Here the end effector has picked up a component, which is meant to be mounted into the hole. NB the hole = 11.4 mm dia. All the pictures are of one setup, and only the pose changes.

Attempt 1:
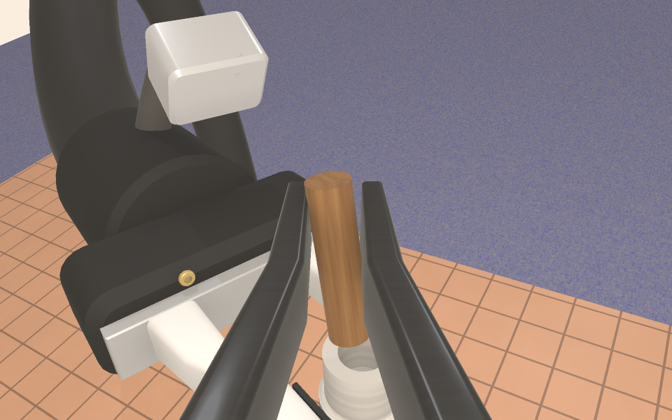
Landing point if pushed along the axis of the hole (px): (349, 351)
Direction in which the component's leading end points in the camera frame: [0.12, 0.90, 0.42]

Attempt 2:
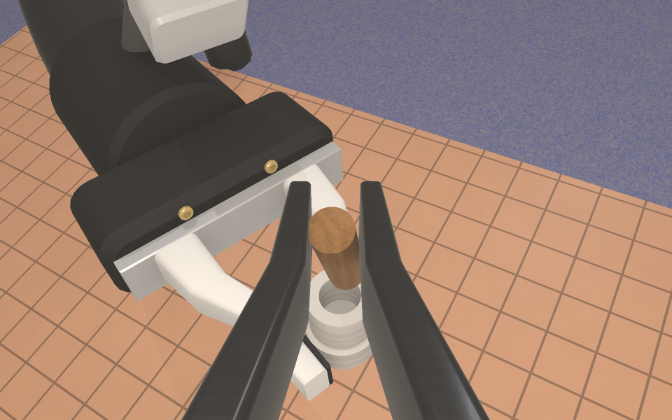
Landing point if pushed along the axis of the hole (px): (346, 292)
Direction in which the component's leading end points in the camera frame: [0.09, 0.33, 0.94]

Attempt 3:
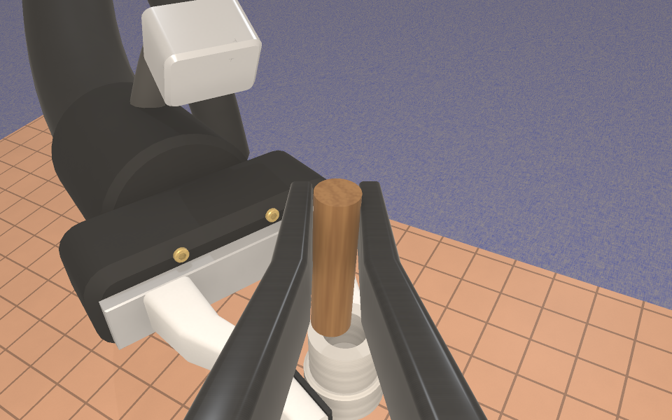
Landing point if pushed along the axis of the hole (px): (331, 342)
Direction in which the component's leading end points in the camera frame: [-0.04, 0.79, 0.61]

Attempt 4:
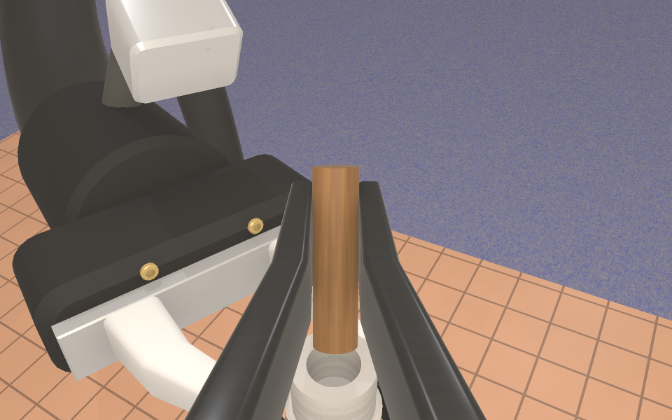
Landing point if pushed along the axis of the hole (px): (335, 352)
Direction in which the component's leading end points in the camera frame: [0.00, 0.99, 0.14]

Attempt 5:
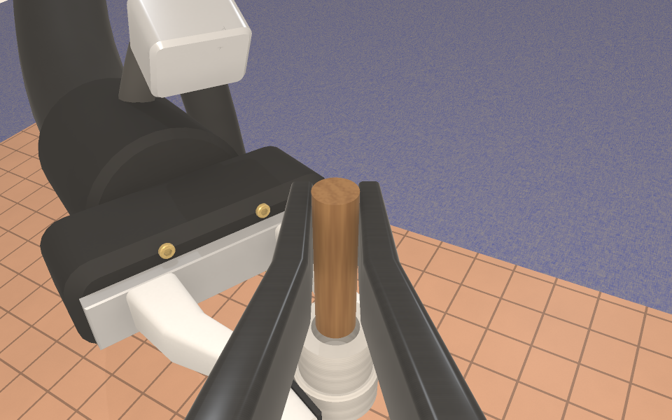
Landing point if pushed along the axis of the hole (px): (335, 326)
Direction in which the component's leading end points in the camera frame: [0.00, 0.81, 0.59]

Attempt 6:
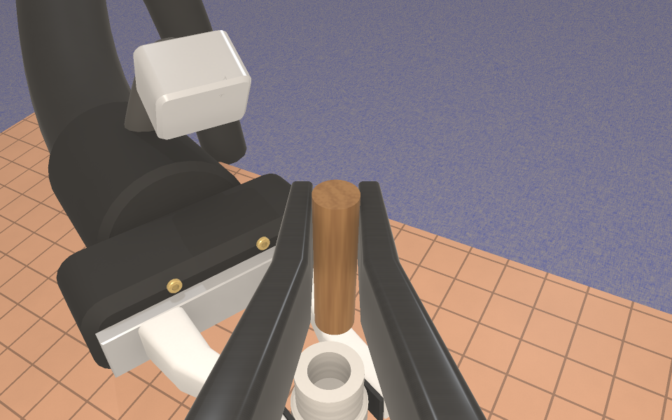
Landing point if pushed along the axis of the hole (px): (334, 371)
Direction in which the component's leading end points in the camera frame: [-0.01, 0.77, 0.63]

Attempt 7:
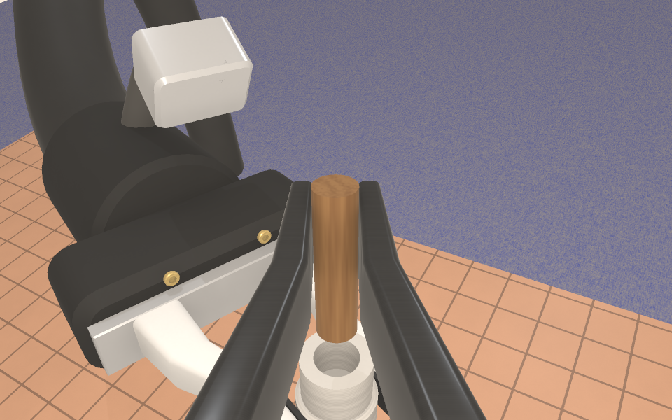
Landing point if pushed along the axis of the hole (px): (336, 362)
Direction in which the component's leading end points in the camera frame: [0.01, 0.86, 0.52]

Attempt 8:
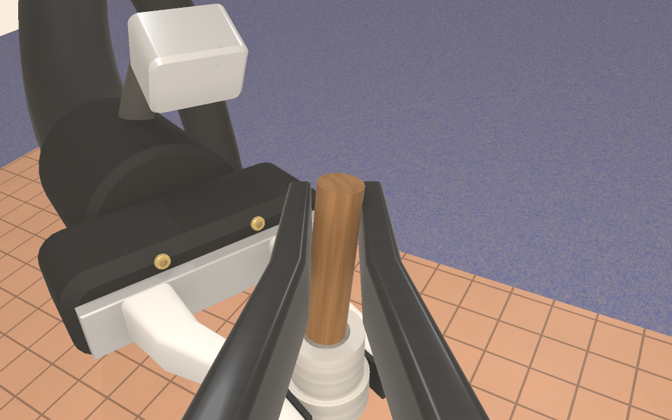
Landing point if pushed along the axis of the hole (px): (325, 344)
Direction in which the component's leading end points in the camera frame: [-0.09, 0.87, 0.48]
